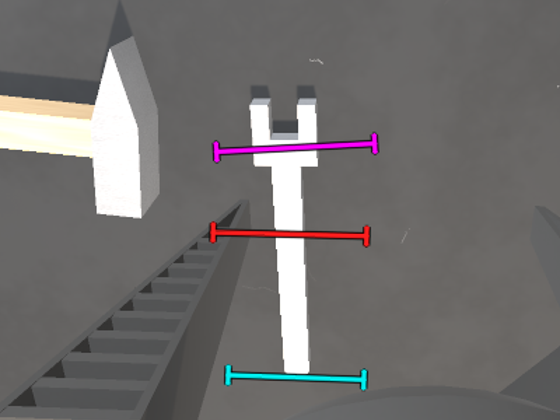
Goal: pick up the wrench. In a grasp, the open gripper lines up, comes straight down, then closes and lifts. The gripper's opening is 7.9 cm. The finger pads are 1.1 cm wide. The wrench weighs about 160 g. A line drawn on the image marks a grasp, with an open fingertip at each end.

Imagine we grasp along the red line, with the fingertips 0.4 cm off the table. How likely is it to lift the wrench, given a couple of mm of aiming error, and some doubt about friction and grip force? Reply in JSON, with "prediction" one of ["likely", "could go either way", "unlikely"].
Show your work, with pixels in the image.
Open fingertips: (213, 232) and (366, 236)
Way in: clear.
The fingers overlap it by 0.4 cm from their tips.
Width at the pads: 1.3 cm
Once gripped, the pads press on it head-on.
Weight: about 160 g
Center of mass: (290, 236), 0.1 cm horizontally from the middle of where it's gripped
The pads can hold that.
Answer: {"prediction": "likely"}
